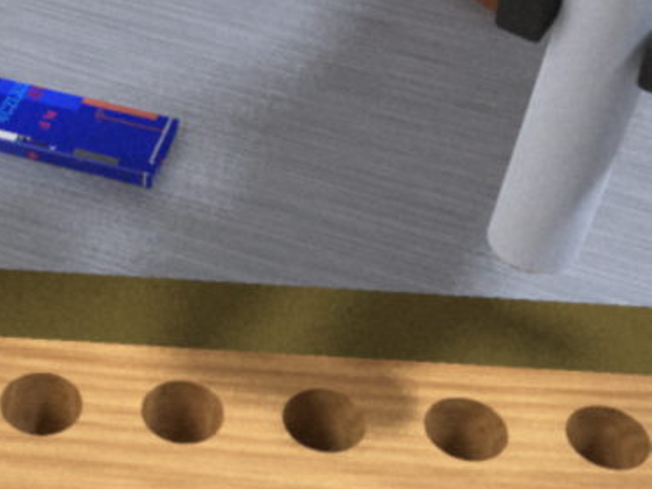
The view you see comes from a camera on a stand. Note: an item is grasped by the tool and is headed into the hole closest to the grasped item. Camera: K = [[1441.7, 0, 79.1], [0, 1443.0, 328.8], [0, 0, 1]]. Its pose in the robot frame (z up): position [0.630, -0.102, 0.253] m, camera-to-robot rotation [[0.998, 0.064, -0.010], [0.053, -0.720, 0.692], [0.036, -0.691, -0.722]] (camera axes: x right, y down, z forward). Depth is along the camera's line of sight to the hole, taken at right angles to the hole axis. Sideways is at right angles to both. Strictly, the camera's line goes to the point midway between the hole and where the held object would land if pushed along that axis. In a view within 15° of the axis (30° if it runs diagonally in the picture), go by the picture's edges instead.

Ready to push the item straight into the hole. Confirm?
Yes. It's lined up and straight, so slide it straight in.
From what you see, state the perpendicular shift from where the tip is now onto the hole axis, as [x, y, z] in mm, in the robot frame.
[0.0, 0.0, 0.0]
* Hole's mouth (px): (466, 428)
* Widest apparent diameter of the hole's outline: 87 px
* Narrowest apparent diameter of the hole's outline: 61 px
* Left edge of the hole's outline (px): (425, 414)
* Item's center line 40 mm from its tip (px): (609, 29)
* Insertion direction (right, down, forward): [-0.04, 0.69, 0.72]
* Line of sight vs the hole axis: 43°
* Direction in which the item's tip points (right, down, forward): [-0.04, 0.69, 0.72]
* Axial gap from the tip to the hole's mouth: 44 mm
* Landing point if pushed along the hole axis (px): (466, 428)
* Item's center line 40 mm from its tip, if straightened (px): (608, 29)
